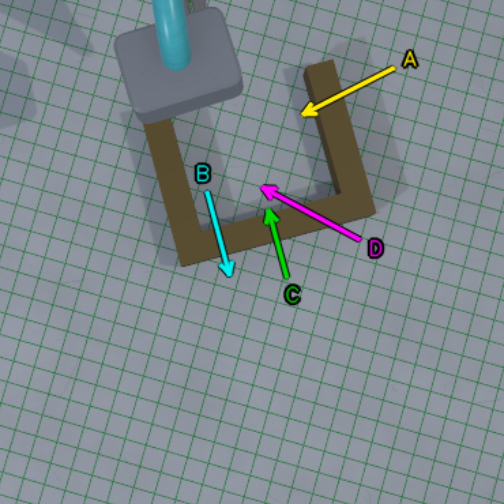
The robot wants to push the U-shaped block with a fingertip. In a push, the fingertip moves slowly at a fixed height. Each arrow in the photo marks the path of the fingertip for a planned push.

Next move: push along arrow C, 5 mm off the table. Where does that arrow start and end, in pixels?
From [286, 277] to [268, 211]

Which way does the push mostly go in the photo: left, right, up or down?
up

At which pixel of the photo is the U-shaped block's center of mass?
[262, 184]

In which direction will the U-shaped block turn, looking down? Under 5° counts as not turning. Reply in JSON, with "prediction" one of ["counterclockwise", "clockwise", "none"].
{"prediction": "none"}
